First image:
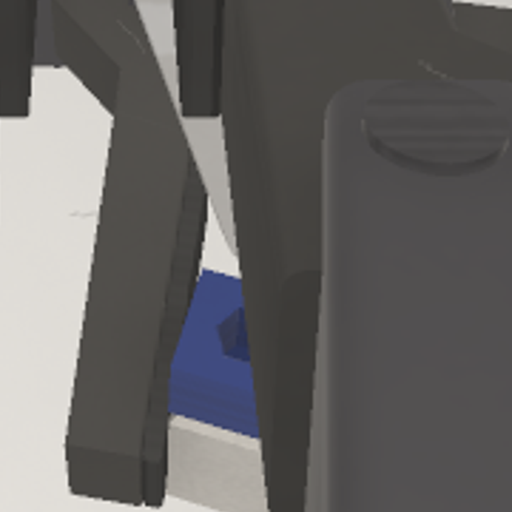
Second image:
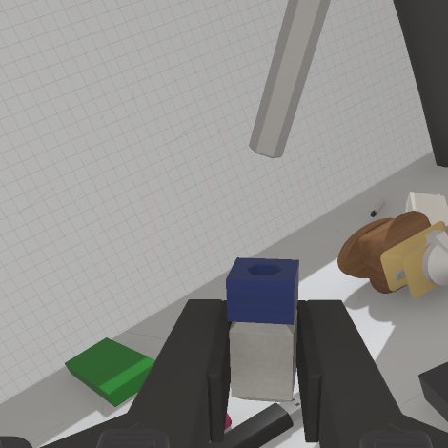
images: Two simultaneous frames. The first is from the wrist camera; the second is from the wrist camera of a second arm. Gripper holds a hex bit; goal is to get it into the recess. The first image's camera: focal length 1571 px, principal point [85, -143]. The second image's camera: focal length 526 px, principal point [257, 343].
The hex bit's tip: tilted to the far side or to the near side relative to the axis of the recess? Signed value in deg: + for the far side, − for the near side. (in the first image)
-3.6
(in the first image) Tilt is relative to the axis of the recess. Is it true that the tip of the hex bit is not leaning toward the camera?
No
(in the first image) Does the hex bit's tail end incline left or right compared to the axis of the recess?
left
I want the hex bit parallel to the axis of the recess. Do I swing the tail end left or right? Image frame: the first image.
right
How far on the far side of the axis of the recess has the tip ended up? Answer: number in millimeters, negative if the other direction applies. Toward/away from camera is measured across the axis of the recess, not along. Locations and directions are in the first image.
-2.2
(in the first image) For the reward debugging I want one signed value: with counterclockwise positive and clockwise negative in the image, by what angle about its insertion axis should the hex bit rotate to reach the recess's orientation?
-4.5°
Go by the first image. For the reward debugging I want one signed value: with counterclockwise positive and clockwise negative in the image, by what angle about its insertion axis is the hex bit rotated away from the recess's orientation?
4.5°
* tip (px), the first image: [255, 233]
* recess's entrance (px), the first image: [248, 334]
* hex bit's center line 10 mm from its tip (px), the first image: [223, 142]
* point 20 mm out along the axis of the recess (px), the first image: [265, 189]
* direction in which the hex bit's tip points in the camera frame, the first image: [0.29, 0.78, 0.56]
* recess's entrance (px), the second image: [264, 269]
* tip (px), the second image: [264, 152]
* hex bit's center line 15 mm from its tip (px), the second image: [297, 42]
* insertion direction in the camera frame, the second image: [0.01, 0.87, 0.49]
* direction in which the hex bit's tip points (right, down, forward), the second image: [-0.28, 0.81, 0.52]
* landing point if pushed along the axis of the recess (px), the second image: [265, 264]
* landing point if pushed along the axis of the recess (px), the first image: [242, 357]
